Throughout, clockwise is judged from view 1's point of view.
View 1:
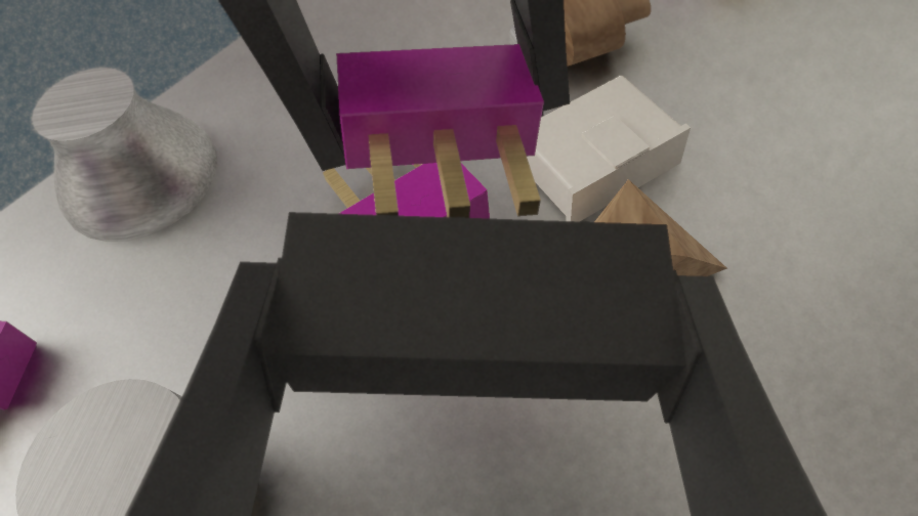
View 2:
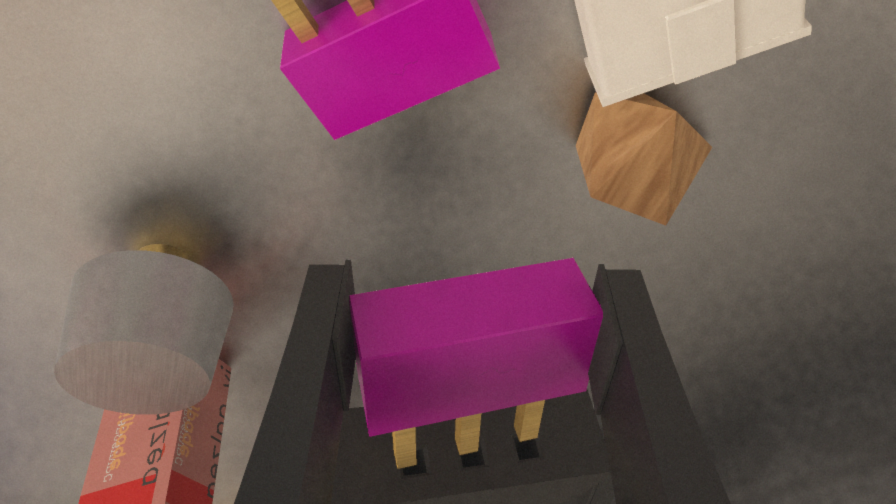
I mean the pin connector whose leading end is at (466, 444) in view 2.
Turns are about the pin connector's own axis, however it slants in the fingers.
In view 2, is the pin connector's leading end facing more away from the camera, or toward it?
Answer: away
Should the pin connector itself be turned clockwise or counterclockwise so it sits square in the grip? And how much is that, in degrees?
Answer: counterclockwise, 15°
